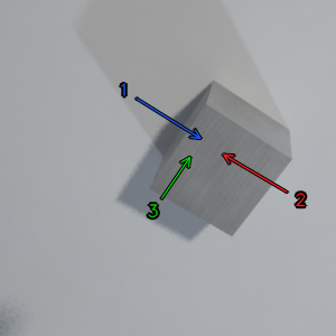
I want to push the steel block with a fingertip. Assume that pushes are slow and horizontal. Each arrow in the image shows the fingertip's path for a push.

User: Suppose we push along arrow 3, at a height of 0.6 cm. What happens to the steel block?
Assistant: It slides, and turns clockwise by about 10° (seen from above).
